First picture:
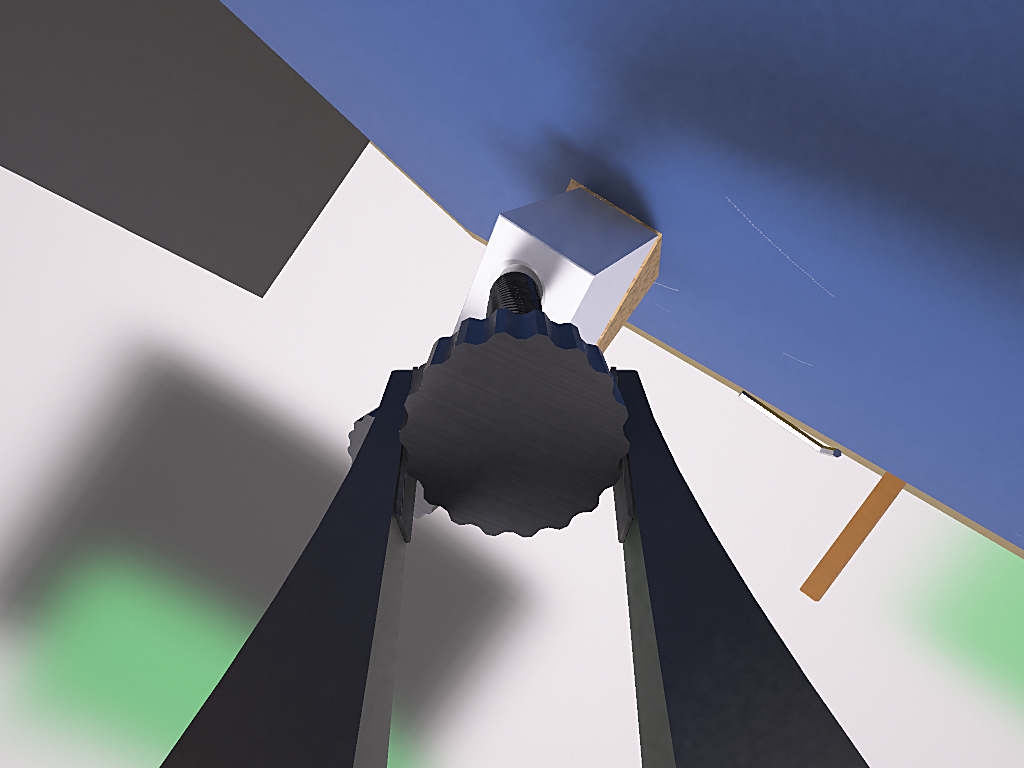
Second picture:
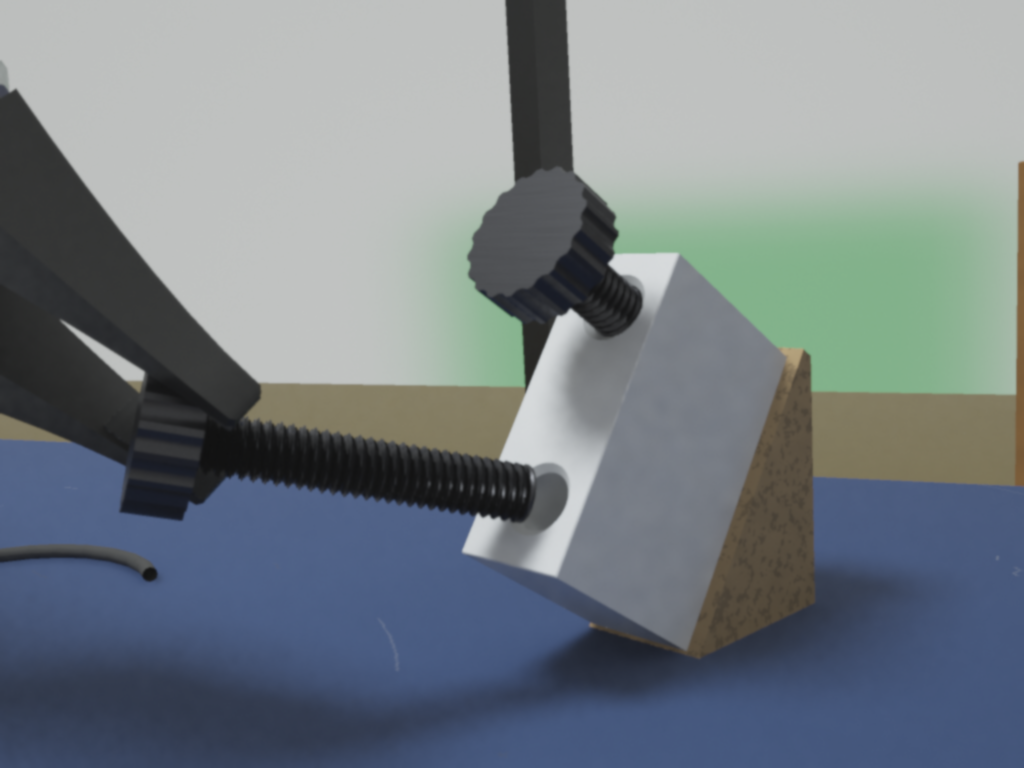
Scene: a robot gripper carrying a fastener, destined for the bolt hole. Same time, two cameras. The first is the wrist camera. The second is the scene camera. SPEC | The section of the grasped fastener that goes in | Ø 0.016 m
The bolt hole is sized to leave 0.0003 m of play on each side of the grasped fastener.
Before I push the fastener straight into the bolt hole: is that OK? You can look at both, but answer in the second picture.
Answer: Not yet. Tilt the fastener's tail end 21 deg up in the image and 21 deg closer to the camera, pivoting on its tip. Shift the fastener 0.8 mm up in the image and 1.1 mm closer to the camera. Then push it straight in.
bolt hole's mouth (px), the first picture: [516, 291]
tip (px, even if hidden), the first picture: [514, 295]
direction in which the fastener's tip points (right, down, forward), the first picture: [0.00, -0.38, 0.93]
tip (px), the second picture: [525, 494]
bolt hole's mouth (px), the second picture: [538, 498]
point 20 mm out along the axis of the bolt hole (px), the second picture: [489, 467]
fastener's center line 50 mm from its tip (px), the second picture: [337, 463]
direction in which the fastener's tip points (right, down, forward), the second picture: [0.93, 0.18, 0.32]
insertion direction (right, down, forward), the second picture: [0.63, 0.45, 0.64]
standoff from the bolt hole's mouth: 3.7 mm
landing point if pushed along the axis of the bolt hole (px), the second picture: [534, 499]
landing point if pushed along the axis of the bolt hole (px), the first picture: [520, 292]
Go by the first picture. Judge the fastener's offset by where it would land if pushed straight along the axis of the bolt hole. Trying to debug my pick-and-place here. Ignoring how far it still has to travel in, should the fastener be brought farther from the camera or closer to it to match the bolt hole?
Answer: Farther
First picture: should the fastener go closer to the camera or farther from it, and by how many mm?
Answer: farther from the camera, 1.1 mm
